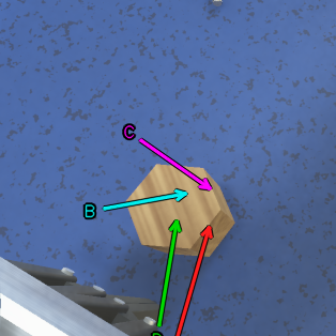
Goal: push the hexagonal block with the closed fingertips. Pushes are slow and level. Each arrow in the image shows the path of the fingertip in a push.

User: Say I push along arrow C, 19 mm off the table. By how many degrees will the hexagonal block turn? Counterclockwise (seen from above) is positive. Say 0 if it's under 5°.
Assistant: -43

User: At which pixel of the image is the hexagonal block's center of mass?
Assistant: (184, 212)

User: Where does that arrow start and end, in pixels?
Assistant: From (140, 140) to (209, 188)
